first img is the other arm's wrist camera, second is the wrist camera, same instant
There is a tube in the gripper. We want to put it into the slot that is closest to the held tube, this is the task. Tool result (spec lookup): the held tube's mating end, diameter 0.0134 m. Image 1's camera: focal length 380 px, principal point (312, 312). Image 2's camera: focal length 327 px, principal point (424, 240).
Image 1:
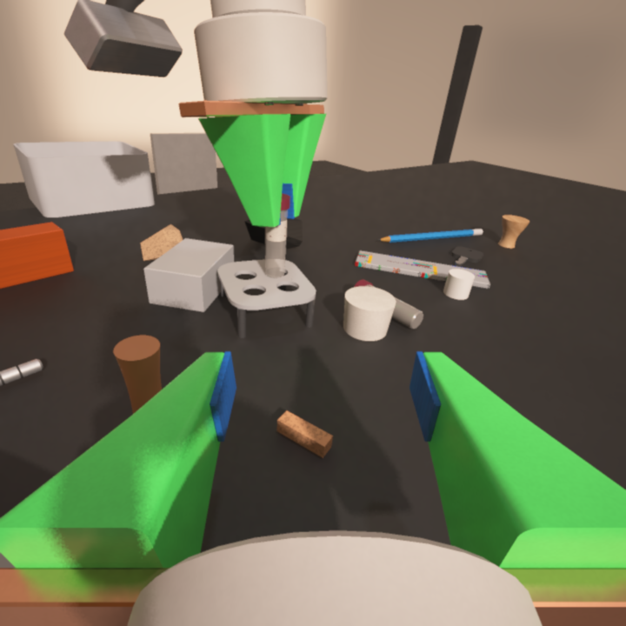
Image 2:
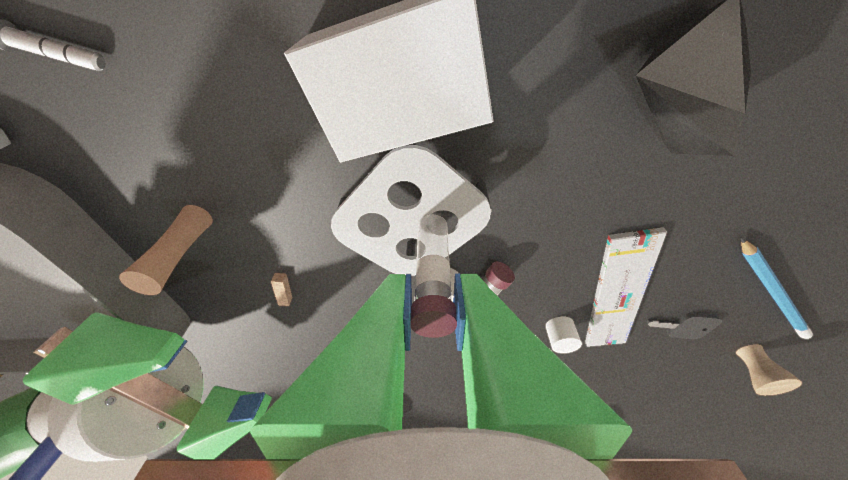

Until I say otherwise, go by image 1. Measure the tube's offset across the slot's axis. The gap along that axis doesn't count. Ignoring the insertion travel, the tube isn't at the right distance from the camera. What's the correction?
Move it farther from the camera.
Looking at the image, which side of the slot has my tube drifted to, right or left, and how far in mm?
Left, 1.7 mm
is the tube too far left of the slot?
yes
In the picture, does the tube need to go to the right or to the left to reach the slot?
It needs to go to the right.
